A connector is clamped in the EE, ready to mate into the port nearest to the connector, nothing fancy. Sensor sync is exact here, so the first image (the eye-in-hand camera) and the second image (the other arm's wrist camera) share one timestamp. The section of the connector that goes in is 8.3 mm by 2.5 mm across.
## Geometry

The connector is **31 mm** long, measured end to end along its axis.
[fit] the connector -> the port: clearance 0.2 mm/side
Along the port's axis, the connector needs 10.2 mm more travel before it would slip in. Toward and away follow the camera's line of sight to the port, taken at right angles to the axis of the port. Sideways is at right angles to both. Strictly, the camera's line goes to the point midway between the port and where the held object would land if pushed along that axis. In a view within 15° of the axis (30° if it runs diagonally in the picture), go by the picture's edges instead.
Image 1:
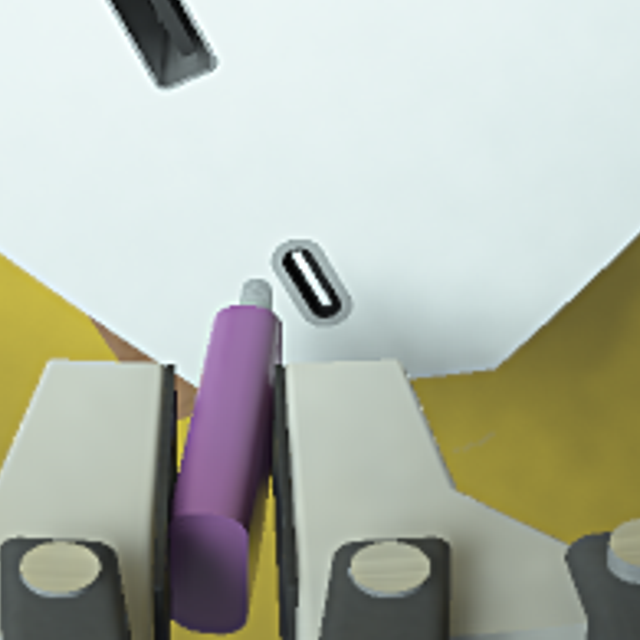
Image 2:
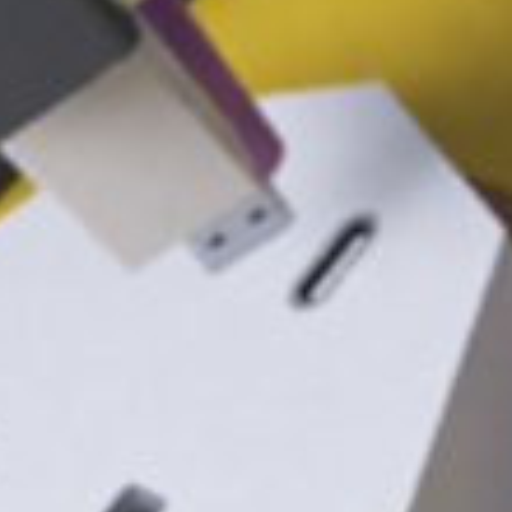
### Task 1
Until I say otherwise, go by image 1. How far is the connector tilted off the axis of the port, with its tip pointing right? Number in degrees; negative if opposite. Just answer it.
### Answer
7
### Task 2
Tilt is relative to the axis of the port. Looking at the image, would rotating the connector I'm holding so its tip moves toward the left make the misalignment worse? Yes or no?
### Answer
No
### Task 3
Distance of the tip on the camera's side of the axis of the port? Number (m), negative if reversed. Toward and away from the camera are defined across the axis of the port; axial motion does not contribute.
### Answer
0.0038
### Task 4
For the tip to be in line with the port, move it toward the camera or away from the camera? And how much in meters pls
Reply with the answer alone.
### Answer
0.0038 m away
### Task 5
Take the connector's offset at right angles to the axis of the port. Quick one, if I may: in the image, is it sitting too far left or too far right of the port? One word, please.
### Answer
left
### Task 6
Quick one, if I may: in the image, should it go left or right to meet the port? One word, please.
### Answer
right
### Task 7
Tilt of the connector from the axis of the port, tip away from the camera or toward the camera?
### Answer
Toward
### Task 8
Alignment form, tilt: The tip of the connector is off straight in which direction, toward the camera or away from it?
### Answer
The tip is off straight by 3° toward the camera.
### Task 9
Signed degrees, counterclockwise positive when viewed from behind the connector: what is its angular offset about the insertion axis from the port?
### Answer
-27
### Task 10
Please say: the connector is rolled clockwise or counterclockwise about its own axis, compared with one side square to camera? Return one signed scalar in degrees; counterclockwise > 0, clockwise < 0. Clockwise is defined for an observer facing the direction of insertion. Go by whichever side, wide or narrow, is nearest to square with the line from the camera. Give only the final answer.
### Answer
7
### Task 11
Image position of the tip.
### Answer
(257, 314)
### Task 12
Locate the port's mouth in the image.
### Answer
(312, 283)
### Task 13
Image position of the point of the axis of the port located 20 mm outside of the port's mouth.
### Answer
(325, 411)
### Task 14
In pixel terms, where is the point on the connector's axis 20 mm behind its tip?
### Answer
(228, 469)
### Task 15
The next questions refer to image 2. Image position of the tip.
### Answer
(250, 243)
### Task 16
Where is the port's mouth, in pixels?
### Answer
(333, 261)
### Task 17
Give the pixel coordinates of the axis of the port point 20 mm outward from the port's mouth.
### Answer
(202, 103)
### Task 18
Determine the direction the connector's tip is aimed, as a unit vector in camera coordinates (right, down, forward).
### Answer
[0.30, 0.59, 0.75]
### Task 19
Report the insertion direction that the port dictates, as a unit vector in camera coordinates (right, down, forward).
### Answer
[0.40, 0.63, 0.67]
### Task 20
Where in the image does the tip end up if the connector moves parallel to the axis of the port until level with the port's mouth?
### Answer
(317, 320)
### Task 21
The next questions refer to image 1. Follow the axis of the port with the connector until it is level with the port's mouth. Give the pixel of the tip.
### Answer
(254, 253)
